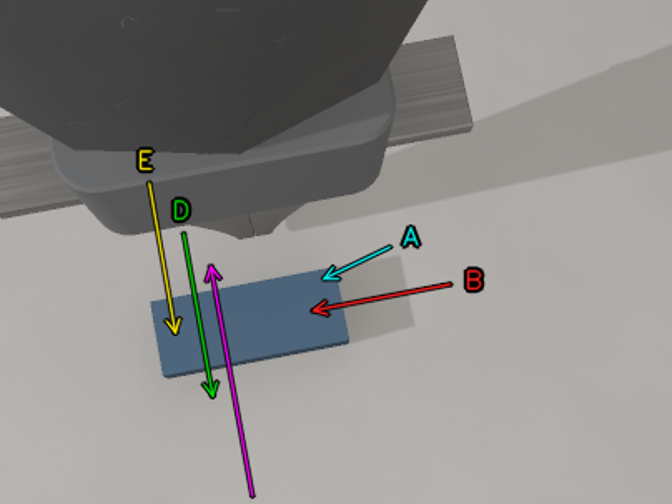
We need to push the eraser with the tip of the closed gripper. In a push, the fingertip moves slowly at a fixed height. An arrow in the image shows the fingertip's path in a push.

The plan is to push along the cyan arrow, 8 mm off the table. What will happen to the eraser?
It slides along with almost no turn.
